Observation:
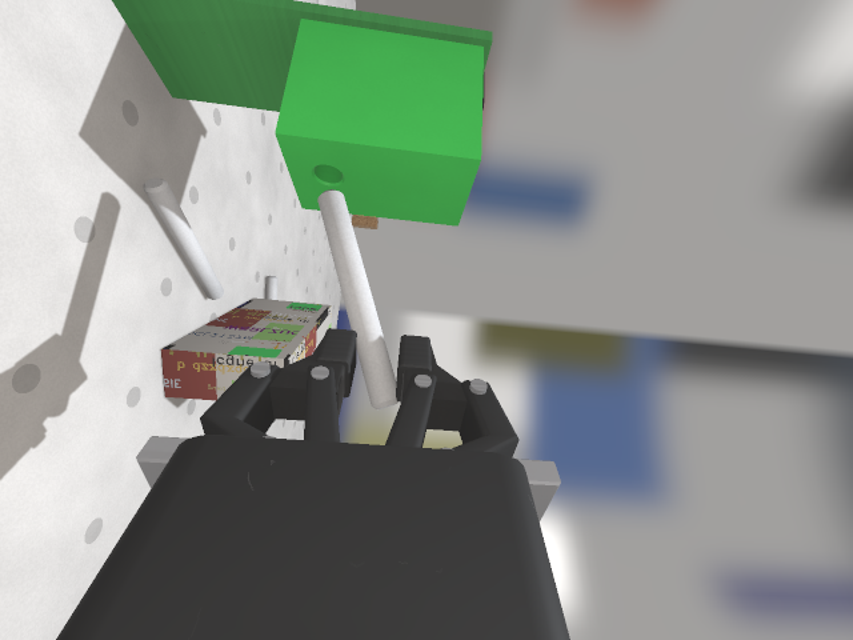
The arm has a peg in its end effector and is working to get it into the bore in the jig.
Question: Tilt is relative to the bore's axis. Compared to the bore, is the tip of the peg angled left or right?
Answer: Left.
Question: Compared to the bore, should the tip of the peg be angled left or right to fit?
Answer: Right.
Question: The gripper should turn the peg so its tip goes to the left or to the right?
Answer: So the tip goes to the right.
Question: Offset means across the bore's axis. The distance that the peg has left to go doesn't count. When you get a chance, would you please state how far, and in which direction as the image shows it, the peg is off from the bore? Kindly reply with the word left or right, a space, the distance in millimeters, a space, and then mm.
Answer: right 1.7 mm
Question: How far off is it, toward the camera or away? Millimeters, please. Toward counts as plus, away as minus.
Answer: +1.6 mm
